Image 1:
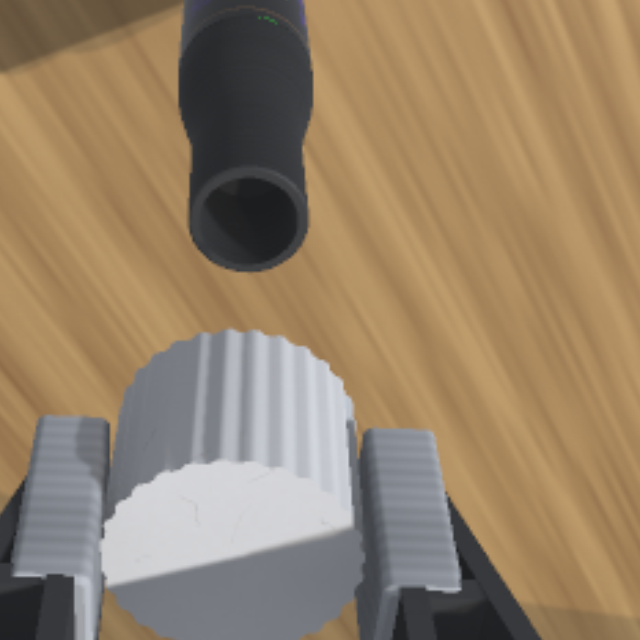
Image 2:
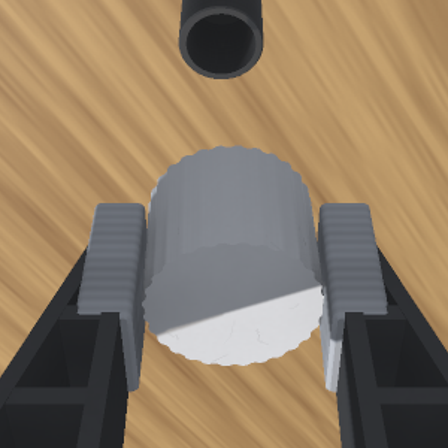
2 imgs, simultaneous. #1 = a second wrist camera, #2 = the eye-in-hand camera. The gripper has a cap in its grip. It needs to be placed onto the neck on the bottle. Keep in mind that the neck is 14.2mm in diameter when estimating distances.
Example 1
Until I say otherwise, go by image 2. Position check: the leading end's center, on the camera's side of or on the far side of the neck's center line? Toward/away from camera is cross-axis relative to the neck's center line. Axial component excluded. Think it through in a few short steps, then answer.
Image 2: leading end at (230, 209), neck at (221, 44)
Image 1: leading end at (236, 426), neck at (248, 222)
Let g be the gap along the axis, d the offset away from image 2's camera, and s the offset to the right in image 2
s ≈ 1.6 mm
In image 2 it looks 21.6 mm out along the axis: 0.52 g + 0.85 d - 0.01 s = 21.6
In image 1 it looks 18.4 mm out along the axis: 0.5 g - 0.87 d - 0.08 s = 18.4
Solving: g = 39.4 mm, d = 1.3 mm
Answer: far side
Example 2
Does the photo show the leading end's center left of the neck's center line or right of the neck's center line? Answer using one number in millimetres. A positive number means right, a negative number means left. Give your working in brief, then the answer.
Leading end at (230, 209), neck at (221, 44)
Gap along the axis ≈ 39.5 mm
Pushed straight on, it lands at (230, 51)
Its miss has a component of 9.5 px right
Scale that way ≈ 6.0 px/mm
Offset = 9.5 / 6.0 = 1.6 mm
Answer: 1.6
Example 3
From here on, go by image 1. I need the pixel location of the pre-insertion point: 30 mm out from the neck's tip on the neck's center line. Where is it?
(251, 375)
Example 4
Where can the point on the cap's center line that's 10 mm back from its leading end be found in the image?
(233, 499)
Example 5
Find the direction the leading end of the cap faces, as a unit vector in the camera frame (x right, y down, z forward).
[0.03, -0.60, 0.80]
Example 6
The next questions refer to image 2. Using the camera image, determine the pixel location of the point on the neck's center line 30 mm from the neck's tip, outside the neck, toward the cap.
(218, 157)
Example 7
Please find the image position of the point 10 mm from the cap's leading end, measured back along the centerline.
(232, 263)
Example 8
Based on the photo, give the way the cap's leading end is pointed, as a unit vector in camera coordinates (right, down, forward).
[-0.03, -0.64, 0.77]
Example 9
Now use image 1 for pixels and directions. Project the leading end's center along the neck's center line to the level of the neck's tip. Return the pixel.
(235, 212)
